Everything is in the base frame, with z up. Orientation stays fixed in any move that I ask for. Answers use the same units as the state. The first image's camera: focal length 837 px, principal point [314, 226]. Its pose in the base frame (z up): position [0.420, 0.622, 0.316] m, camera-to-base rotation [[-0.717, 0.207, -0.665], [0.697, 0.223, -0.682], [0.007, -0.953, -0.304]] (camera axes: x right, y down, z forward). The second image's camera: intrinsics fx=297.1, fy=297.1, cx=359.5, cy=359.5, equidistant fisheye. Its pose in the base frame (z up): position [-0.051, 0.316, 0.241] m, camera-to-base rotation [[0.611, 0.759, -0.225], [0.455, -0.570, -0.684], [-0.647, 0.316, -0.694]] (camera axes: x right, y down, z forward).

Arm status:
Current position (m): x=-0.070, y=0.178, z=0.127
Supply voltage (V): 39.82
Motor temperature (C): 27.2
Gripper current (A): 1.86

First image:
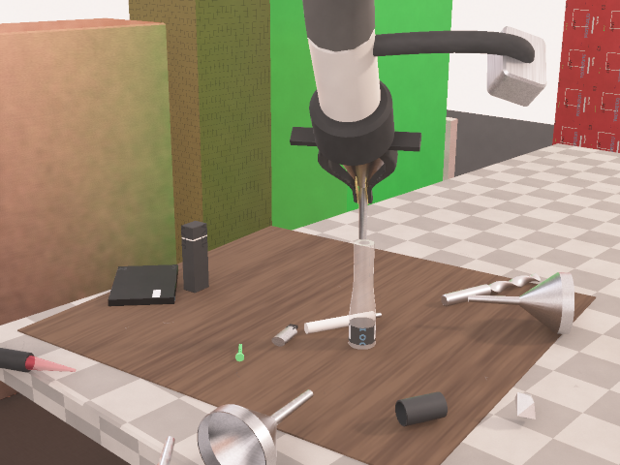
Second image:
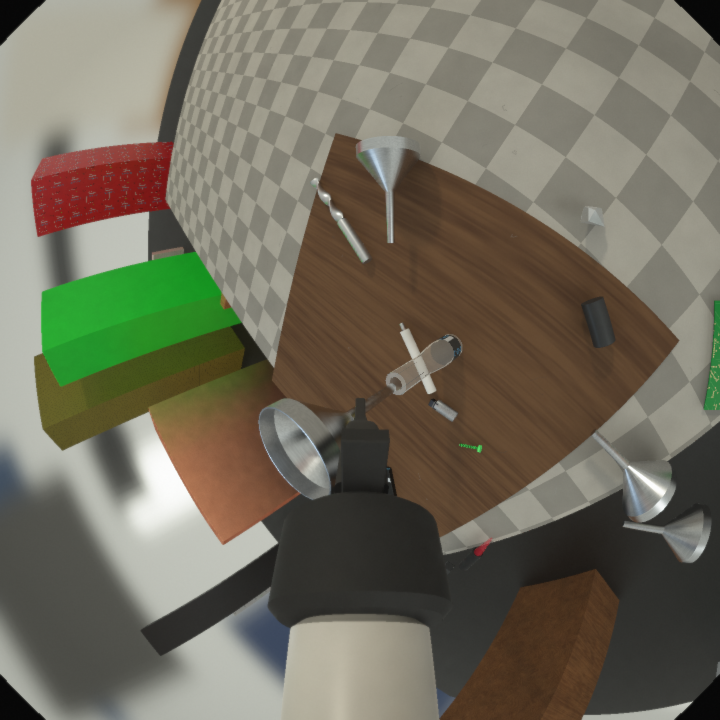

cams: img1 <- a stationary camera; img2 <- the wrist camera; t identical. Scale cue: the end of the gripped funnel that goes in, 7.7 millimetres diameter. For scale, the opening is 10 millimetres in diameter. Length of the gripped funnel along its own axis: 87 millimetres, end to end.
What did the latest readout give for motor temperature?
27.2 C
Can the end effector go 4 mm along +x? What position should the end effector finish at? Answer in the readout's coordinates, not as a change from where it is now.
x=-0.066, y=0.178, z=0.127
